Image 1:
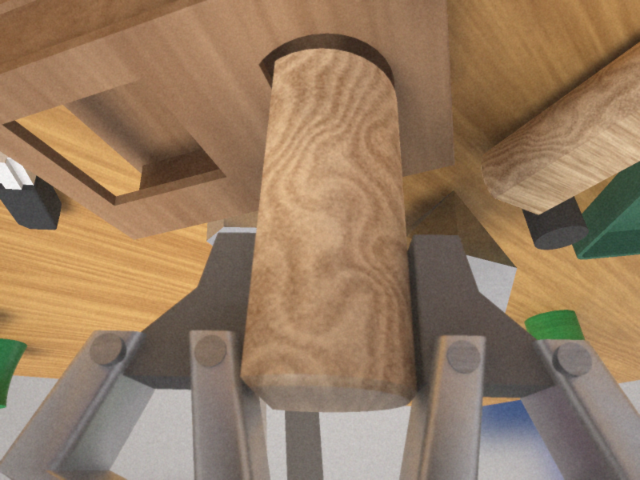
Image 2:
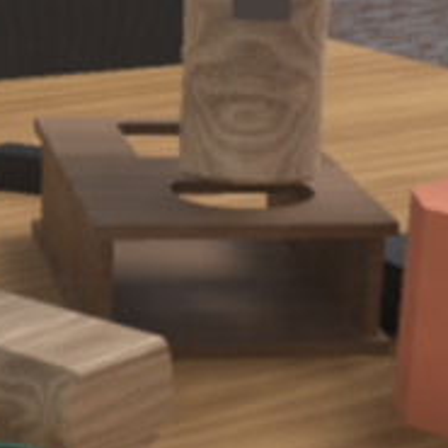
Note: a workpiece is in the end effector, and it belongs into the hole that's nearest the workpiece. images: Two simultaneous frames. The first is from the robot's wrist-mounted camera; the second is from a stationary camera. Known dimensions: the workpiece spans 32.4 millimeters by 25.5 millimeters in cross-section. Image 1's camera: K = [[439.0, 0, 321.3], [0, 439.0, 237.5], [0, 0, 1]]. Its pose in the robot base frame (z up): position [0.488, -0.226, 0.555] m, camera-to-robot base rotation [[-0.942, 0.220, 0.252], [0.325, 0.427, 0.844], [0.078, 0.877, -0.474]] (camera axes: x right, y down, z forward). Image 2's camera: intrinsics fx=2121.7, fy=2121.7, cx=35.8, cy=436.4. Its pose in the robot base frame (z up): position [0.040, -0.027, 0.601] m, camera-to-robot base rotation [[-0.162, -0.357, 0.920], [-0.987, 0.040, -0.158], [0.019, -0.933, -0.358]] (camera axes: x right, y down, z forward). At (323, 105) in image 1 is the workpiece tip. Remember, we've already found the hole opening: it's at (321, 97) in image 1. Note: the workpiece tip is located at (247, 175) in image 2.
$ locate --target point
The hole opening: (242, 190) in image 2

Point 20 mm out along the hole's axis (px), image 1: (329, 167)
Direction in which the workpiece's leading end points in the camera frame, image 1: [0.03, -0.89, 0.46]
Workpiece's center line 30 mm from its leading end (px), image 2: (254, 44)
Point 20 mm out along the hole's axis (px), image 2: (247, 105)
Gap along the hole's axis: 4 mm
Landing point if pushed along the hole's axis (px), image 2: (247, 190)
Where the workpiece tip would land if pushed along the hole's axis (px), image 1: (322, 94)

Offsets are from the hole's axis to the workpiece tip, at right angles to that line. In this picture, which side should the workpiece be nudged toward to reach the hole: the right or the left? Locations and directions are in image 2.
It should be nudged toward the left.

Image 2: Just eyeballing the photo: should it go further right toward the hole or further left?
It should go further left.

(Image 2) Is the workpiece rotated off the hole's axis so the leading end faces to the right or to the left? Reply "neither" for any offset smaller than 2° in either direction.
neither

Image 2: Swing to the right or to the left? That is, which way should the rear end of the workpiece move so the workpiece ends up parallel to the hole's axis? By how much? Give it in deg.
0°

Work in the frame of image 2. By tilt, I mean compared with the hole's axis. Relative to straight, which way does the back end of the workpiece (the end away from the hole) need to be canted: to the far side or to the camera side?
Camera side

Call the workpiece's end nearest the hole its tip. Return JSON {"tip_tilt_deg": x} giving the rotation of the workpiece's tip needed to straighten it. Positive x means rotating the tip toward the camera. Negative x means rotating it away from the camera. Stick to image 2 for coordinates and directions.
{"tip_tilt_deg": -6}

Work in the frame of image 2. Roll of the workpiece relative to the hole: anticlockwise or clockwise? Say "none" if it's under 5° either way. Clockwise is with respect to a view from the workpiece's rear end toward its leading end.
Clockwise
